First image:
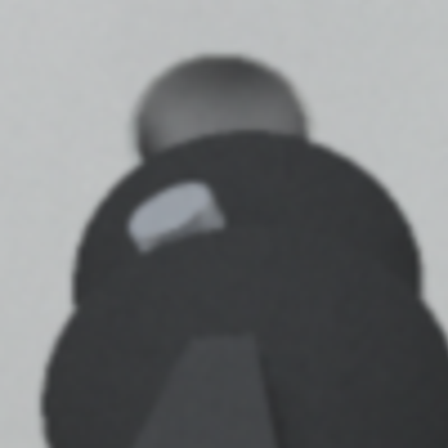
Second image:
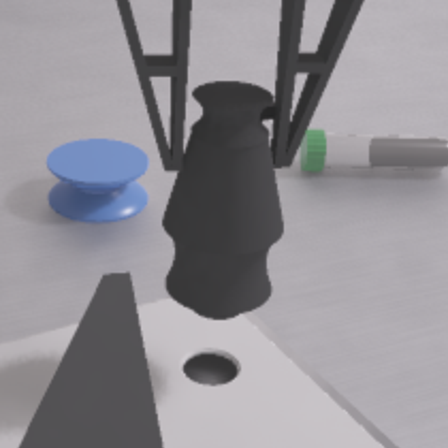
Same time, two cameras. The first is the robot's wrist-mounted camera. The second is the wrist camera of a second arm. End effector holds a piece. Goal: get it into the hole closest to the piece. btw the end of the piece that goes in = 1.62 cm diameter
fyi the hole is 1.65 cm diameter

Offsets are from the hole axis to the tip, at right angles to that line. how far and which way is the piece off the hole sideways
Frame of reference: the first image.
2.1 mm right
